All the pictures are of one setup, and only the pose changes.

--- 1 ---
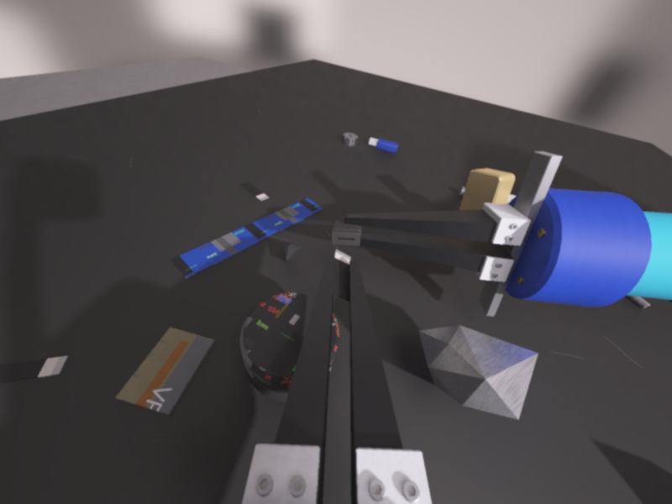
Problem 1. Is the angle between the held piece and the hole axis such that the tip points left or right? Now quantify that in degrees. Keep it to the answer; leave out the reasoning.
4 degrees left
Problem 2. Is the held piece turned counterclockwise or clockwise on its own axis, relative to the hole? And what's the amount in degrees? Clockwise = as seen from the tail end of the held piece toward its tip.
29 degrees clockwise
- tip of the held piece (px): (343, 253)
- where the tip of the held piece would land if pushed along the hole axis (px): (344, 245)
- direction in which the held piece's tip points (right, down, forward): [0.06, -0.48, 0.88]

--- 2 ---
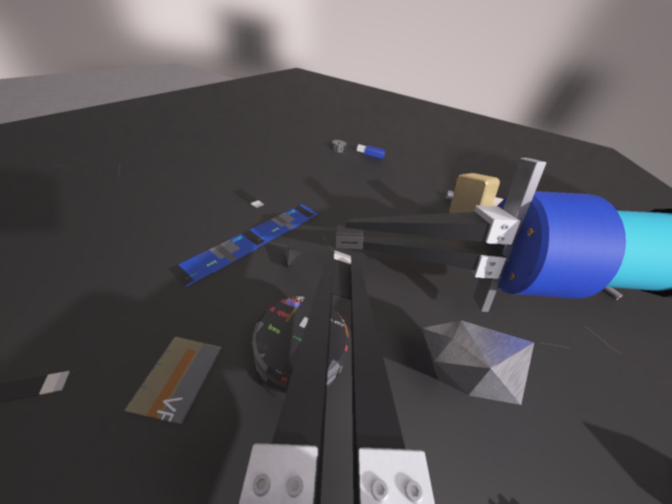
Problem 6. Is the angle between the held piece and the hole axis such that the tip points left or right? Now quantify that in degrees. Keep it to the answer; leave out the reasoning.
2 degrees left
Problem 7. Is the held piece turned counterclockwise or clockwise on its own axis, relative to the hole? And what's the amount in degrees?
21 degrees clockwise
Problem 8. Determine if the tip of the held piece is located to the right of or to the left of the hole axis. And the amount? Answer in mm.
4.0 mm left
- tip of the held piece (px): (342, 253)
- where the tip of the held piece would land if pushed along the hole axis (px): (343, 242)
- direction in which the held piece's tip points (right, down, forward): [0.03, -0.47, 0.88]
